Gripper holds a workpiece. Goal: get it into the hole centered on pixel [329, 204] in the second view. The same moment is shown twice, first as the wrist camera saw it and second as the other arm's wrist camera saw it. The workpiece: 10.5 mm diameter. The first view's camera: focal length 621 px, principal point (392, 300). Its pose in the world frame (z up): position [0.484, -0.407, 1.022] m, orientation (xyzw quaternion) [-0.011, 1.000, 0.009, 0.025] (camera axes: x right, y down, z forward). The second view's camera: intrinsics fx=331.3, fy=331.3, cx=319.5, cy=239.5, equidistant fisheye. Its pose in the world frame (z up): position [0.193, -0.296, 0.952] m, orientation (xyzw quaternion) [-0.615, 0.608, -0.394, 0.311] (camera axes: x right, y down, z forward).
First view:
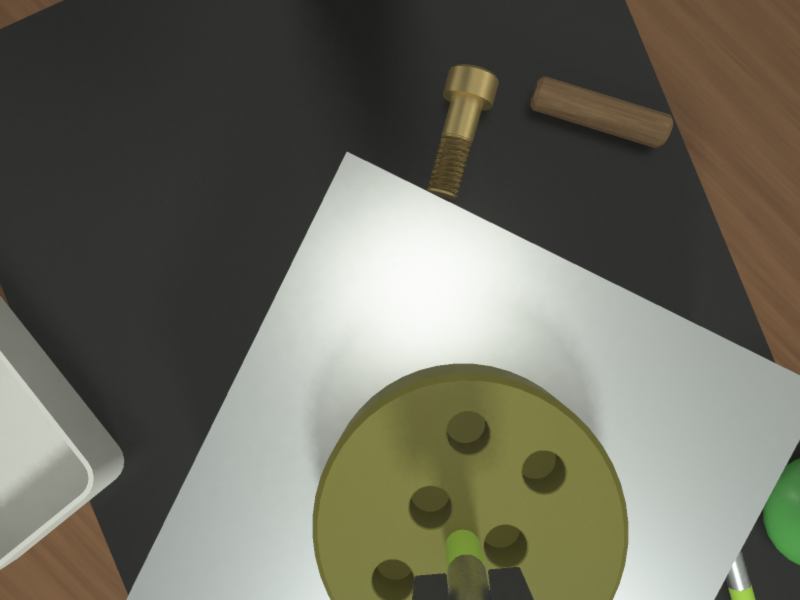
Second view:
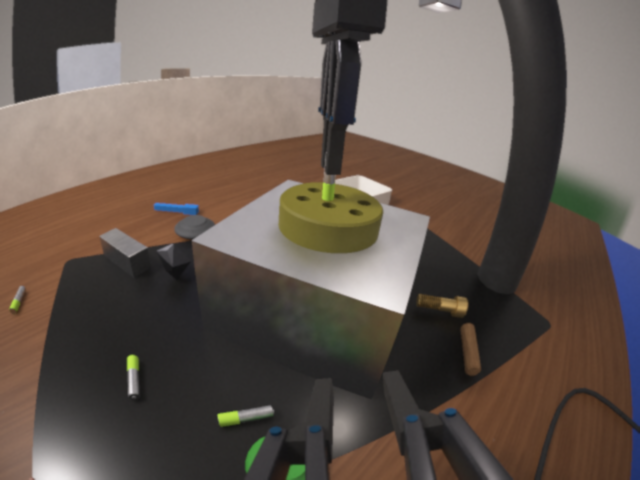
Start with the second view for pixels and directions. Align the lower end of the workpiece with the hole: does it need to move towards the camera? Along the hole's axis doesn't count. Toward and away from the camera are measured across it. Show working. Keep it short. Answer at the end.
The second view: tip at (327, 198), hole at (329, 204)
The first view: tip at (462, 546), hole at (505, 546)
Let g be the gap along the axis, d the offset away from the second view's camera, and s the offset to the right in the second view
s ≈ -2.0 mm
In the second view it looks 5.3 mm out along the axis: 0.92 g + 0.4 d = 5.3
In the first view it looks -12.2 mm across the axis (right is positive): -0.9 d + 0.44 s = -12.2
Solving: g = 0.3 mm, d = 12.6 mm
=> yes
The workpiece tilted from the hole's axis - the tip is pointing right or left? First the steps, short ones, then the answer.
Tip at (327, 198)
20 mm back along its center line: (329, 178)
If it were straight, that would be at (330, 178)
The difference has a component of 0.8 px left
At about 1.13 px/mm, that's 0.8 / 1.13 = 0.7 mm
Its back end leans asin(0.7 / 20) = 2° that way, so its tip points right
=> right
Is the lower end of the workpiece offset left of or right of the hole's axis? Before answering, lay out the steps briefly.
Tip at (327, 198), hole at (329, 204)
Gap along the axis ≈ 0.3 mm
Pushed straight in, it lands at (327, 199)
Its miss has a component of 2.2 px left
Scale that way ≈ 1.12 px/mm
Offset = 2.2 / 1.12 = 2.0 mm
=> left
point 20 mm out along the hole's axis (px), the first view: (515, 577)
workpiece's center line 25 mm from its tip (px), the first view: (468, 589)
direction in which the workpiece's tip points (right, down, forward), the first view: [0.05, -0.05, 1.00]
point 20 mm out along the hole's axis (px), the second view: (332, 183)
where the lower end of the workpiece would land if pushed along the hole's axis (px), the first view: (462, 545)
